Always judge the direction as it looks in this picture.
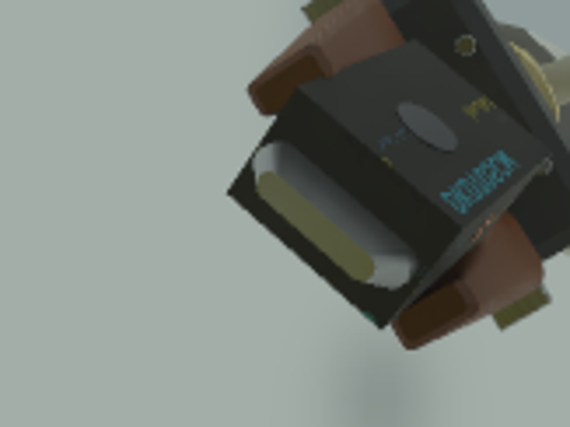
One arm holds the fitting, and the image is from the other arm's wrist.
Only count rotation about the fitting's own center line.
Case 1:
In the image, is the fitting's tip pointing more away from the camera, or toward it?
Toward
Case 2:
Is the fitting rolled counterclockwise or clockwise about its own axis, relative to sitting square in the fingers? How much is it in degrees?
Counterclockwise, 20°
